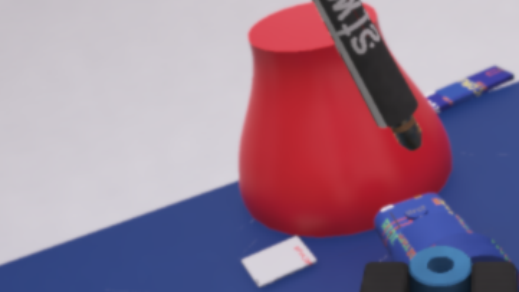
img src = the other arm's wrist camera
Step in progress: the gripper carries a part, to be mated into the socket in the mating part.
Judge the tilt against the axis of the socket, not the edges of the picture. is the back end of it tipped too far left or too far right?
left

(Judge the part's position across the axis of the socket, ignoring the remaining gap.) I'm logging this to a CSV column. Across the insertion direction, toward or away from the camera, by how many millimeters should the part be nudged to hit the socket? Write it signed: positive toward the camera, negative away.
1.8

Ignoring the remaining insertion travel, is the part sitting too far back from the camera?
Yes.

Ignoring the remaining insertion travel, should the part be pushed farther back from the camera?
No.

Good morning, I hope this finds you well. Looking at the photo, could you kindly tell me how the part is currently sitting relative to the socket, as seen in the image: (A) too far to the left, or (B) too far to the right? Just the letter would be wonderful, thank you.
A

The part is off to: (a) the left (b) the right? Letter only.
a
